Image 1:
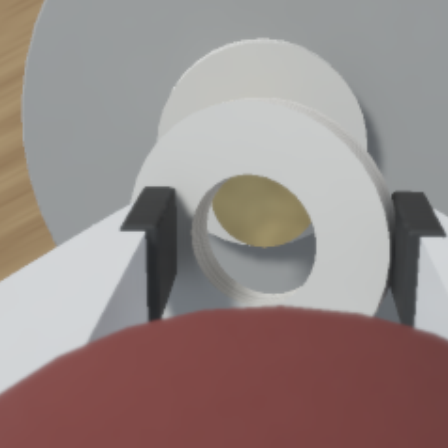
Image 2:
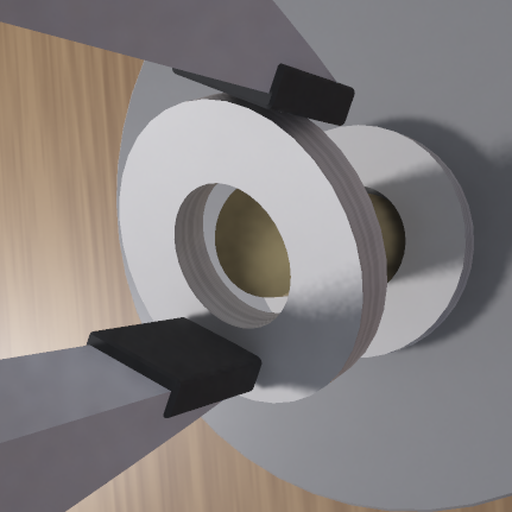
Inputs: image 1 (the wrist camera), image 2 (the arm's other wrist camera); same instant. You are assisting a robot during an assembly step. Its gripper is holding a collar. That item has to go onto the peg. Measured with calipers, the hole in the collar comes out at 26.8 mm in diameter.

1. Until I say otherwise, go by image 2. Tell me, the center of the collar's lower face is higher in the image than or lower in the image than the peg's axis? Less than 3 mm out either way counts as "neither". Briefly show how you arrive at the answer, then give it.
Leading end at (257, 243), peg at (267, 236)
Gap along the axis ≈ 10.9 mm
Pushed straight on, it lands at (285, 244)
Its miss has a component of 7.2 px toward the bottom of the picture
Scale that way ≈ 5.18 px/mm
Offset = 7.2 / 5.18 = 1.4 mm
Final answer: neither
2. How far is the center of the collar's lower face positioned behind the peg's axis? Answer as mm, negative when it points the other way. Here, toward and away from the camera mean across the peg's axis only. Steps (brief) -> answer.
Image 2: leading end at (257, 243), peg at (267, 236)
Image 1: leading end at (266, 231), peg at (265, 196)
Let g be the gap along the axis, d the offset away from image 2's camera, and s the offset downward in image 2
s ≈ 1.4 mm
In image 2 it looks 1.6 mm out along the axis: 0.48 g + 0.88 d - 0.01 s = 1.6
In image 1 it looks 7.4 mm out along the axis: 0.3 g - 0.92 d + 0.26 s = 7.4
Solving: g = 10.9 mm, d = -4.1 mm
Final answer: -4.1
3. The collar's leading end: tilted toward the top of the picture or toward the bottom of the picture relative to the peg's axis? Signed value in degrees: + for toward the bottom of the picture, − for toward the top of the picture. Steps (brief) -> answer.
Leading end at (257, 243)
10 mm back along its center line: (220, 261)
If it were straight, that would be at (229, 242)
The difference has a component of 19.5 px toward the bottom of the picture
At about 5.84 px/mm, that's 19.5 / 5.84 = 3.3 mm
Its back end leans asin(3.3 / 10) = 19° that way, so its leading end points toward the top of the picture
Final answer: -19
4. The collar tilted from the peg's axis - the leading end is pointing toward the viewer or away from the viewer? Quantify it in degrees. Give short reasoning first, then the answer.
Leading end at (257, 243)
10 mm back along its center line: (220, 261)
If it were straight, that would be at (229, 242)
The difference has a component of 10.2 px away from the viewer
At about 5.04 px/mm, that's 10.2 / 5.04 = 2.0 mm
Its back end leans asin(2.0 / 10) = 12° that way, so its leading end points toward the viewer
Final answer: toward, 12°
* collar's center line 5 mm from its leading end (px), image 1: (257, 237)
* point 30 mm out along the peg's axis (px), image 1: (268, 245)
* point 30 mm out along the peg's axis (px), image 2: (178, 232)
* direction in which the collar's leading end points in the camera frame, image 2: [0.57, -0.29, 0.77]
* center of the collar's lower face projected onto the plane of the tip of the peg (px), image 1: (265, 214)
